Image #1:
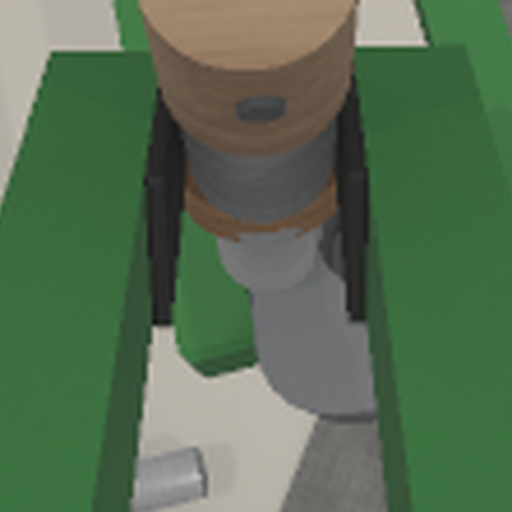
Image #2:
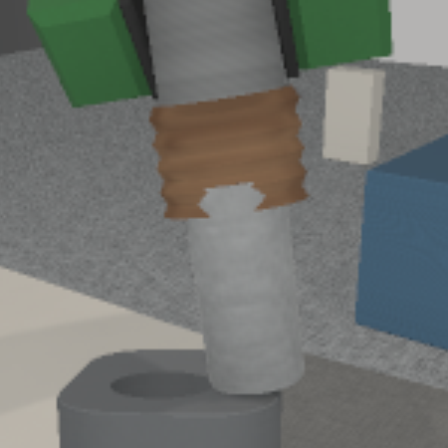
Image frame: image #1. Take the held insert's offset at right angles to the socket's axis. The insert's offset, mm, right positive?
-11.5 mm

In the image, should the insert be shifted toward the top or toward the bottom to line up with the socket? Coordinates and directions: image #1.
Toward the top

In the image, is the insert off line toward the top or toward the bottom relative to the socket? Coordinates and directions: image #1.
Toward the bottom

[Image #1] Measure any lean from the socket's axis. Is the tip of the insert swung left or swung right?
It's swung left.

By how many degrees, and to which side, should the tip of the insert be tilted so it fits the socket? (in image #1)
6° to the right

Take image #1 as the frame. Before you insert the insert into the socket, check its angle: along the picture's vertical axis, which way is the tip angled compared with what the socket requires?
Down
